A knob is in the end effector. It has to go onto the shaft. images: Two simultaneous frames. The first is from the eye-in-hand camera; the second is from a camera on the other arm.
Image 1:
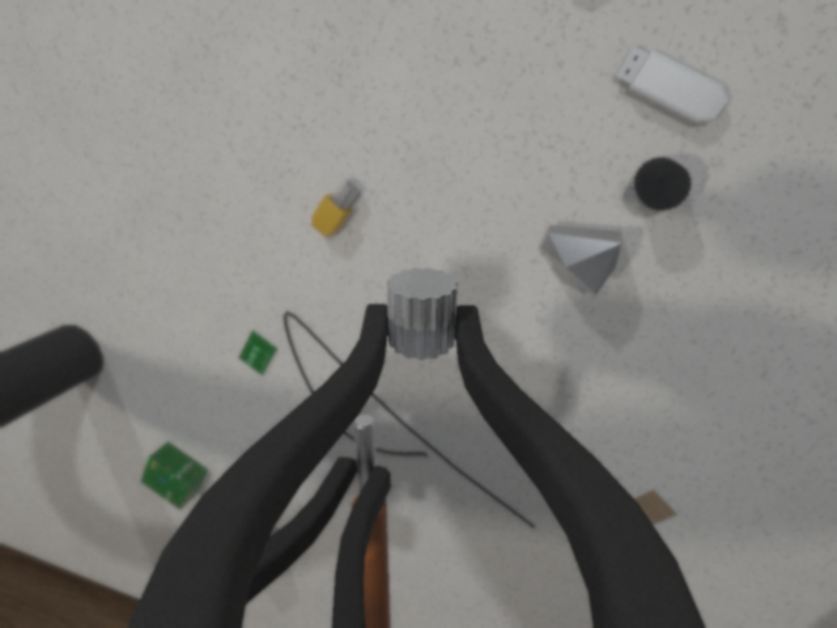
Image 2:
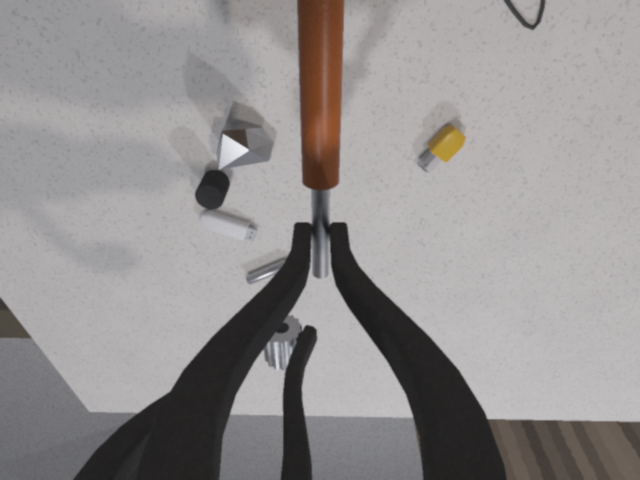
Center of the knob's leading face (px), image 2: (281, 327)
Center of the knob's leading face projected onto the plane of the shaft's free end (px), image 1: (420, 427)

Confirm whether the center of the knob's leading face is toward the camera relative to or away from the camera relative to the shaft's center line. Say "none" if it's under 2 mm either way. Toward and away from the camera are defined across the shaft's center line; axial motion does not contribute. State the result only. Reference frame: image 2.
Away

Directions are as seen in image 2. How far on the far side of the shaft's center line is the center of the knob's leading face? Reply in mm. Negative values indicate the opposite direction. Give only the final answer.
3.7
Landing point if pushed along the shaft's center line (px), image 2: (277, 271)
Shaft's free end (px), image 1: (364, 420)
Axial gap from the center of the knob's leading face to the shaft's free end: 31.5 mm
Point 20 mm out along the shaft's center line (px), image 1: (360, 367)
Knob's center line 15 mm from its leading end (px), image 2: (283, 350)
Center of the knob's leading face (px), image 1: (421, 340)
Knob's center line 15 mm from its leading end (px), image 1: (422, 291)
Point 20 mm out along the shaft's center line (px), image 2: (320, 312)
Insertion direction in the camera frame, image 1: [-0.01, 0.86, 0.50]
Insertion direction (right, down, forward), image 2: [0.00, -0.84, -0.54]
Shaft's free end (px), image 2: (320, 274)

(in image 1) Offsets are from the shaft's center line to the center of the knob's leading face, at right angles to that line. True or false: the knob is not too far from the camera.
True
